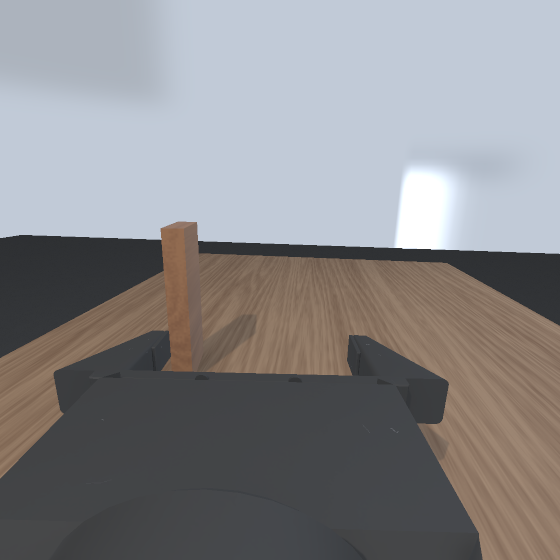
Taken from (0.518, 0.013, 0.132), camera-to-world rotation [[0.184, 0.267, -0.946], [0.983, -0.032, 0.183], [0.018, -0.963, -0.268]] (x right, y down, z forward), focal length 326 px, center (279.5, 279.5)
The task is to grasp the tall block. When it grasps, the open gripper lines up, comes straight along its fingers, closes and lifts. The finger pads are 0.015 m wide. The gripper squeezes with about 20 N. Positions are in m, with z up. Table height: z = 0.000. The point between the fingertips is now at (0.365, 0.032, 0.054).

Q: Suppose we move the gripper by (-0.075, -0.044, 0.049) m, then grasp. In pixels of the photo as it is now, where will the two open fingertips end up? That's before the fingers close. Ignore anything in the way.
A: (112, 231) and (249, 234)

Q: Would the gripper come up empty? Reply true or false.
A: false

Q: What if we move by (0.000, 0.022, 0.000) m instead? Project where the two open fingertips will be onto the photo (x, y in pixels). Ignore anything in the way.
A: (214, 340) and (387, 344)

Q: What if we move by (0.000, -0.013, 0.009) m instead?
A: (141, 329) and (324, 333)

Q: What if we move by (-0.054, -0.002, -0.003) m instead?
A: (177, 312) and (313, 315)

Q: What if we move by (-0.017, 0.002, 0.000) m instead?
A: (177, 330) and (339, 333)
